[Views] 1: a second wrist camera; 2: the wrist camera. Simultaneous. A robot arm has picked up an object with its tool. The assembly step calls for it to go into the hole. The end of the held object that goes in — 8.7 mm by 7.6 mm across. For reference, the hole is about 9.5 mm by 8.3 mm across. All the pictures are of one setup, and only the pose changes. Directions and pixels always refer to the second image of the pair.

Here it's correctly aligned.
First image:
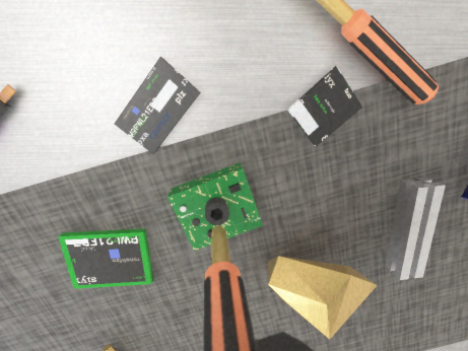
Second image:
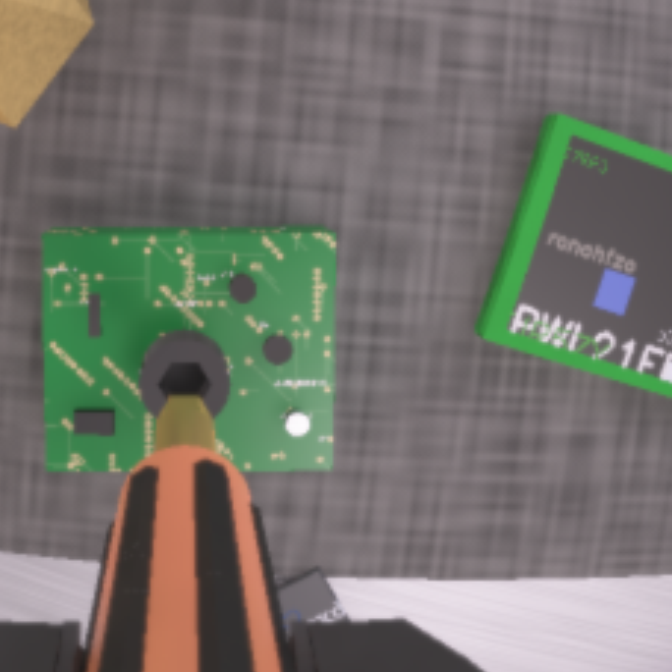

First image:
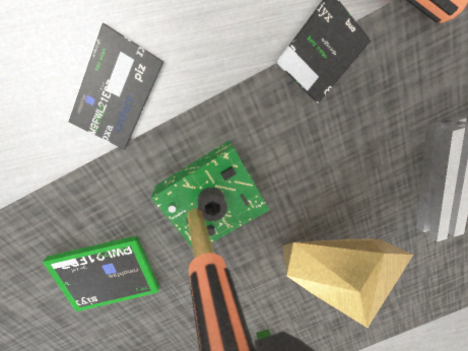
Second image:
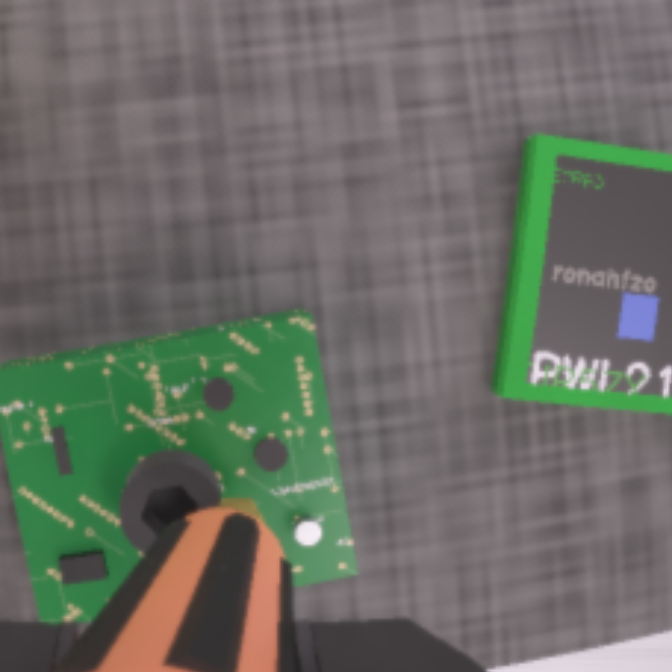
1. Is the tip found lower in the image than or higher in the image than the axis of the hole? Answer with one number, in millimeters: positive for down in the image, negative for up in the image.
1.2
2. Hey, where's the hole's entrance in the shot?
(170, 512)
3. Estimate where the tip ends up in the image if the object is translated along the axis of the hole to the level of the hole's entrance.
(236, 519)

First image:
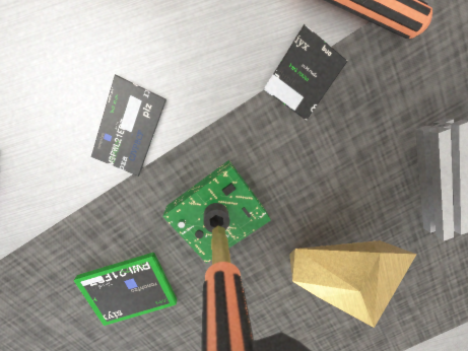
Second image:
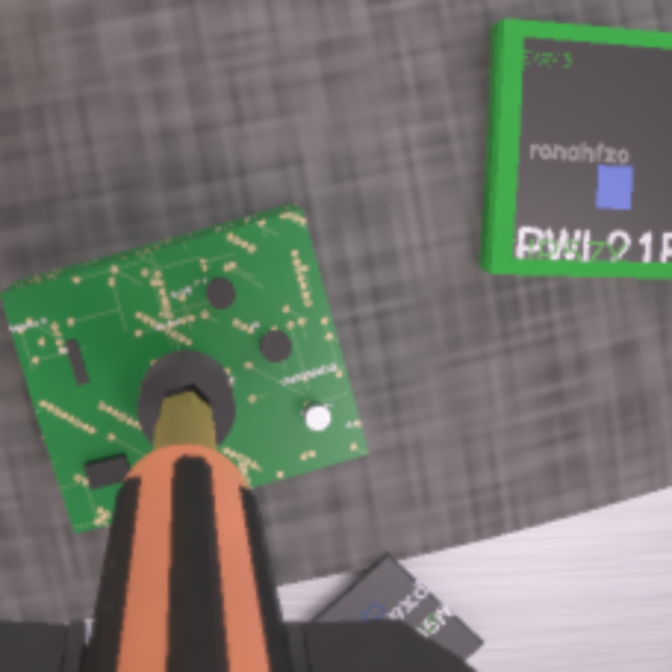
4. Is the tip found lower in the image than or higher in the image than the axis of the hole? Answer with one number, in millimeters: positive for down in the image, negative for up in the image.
-1.6
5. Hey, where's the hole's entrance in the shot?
(186, 410)
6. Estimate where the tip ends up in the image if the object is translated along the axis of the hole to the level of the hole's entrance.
(184, 400)

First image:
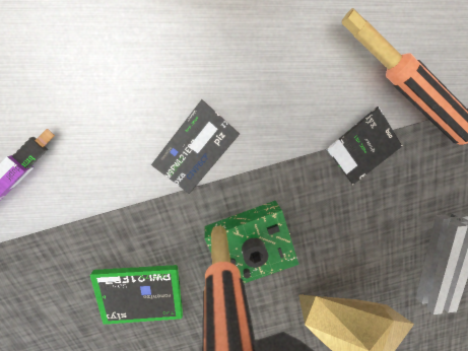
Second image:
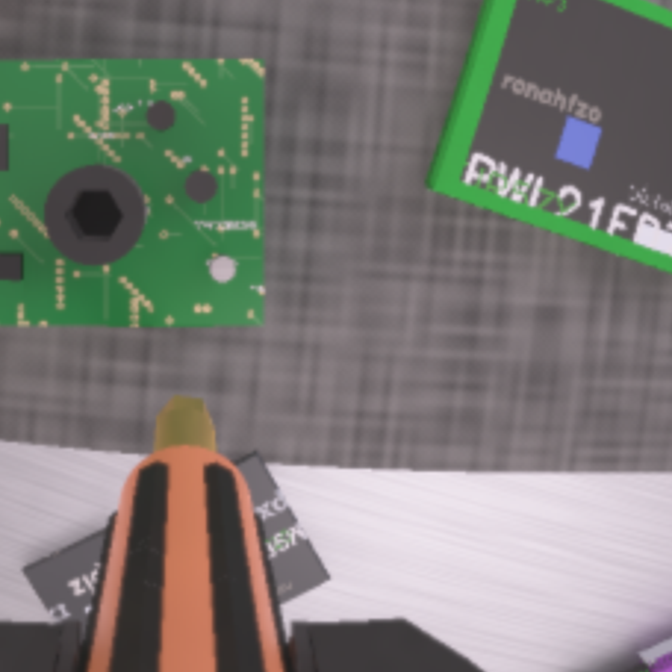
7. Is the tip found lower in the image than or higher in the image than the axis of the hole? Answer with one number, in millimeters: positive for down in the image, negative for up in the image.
31.0
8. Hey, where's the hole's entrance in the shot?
(93, 215)
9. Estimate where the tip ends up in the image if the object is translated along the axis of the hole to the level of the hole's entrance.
(184, 405)

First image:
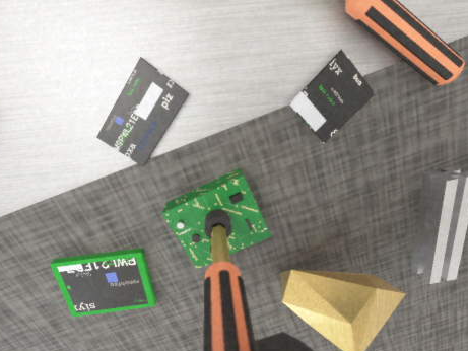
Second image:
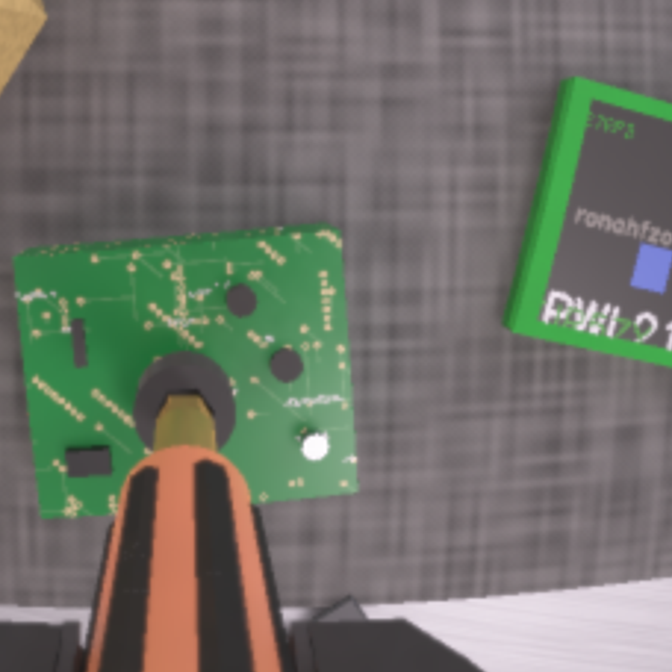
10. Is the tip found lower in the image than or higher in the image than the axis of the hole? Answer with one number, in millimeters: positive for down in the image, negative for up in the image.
0.0
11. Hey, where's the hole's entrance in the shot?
(184, 414)
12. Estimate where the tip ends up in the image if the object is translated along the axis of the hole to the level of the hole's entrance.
(184, 414)
